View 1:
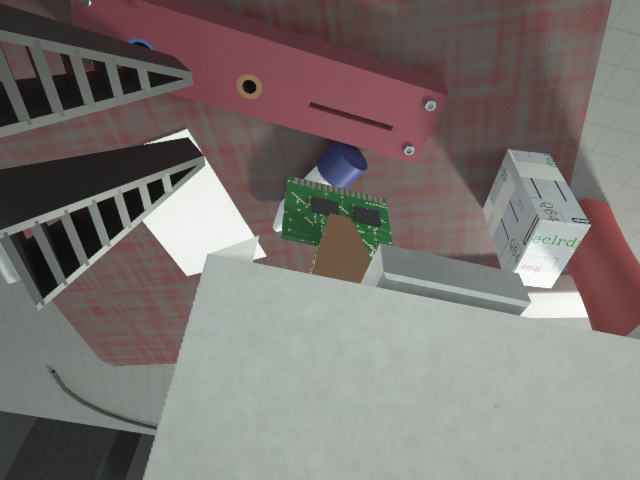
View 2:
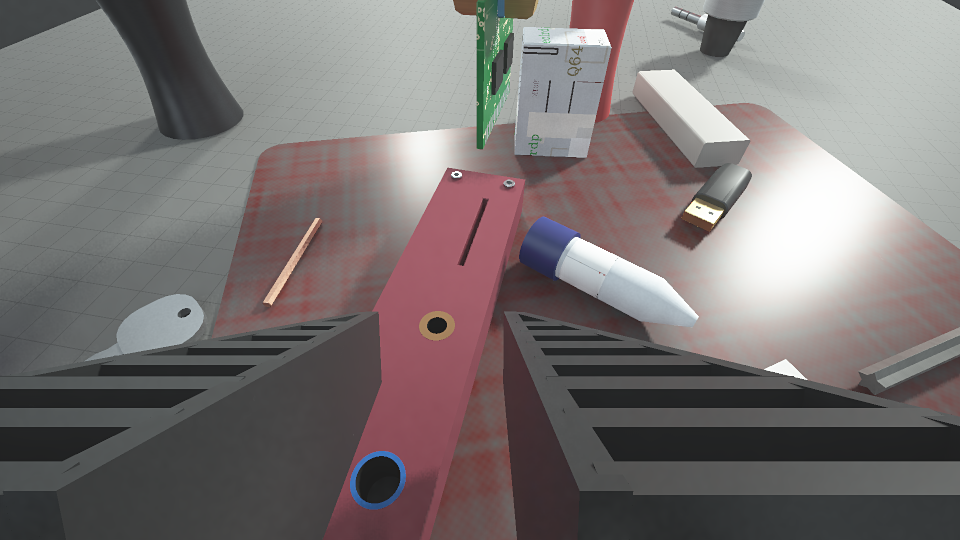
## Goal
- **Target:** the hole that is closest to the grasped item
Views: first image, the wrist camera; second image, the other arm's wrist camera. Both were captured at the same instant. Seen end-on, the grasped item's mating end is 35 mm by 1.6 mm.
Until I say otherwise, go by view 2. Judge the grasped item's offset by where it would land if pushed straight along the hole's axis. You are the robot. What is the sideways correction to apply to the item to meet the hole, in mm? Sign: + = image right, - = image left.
-5.5 mm
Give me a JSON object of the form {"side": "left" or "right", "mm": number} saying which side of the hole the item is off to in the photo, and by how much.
{"side": "right", "mm": 5.5}
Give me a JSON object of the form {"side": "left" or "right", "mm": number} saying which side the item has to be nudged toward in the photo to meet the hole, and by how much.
{"side": "left", "mm": 5.5}
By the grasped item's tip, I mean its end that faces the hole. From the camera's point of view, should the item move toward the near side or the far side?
Toward the far side.
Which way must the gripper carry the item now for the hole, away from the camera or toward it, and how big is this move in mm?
Away from the camera, 3.7 mm.
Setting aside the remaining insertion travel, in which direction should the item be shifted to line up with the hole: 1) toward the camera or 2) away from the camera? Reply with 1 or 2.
2
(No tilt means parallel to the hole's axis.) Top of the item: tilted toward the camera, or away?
Away
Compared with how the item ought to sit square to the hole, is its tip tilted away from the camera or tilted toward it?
Toward it
